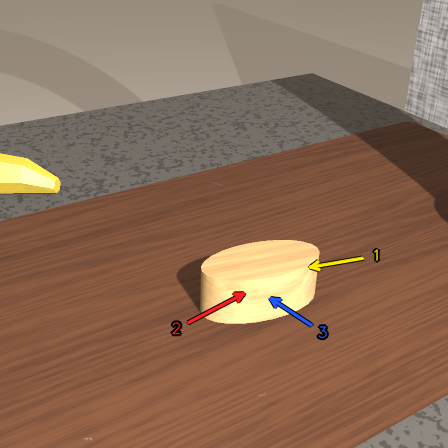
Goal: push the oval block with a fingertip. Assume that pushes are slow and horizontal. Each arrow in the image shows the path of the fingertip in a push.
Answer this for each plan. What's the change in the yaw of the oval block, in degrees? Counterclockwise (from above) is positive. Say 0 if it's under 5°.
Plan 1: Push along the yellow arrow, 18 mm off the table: 0
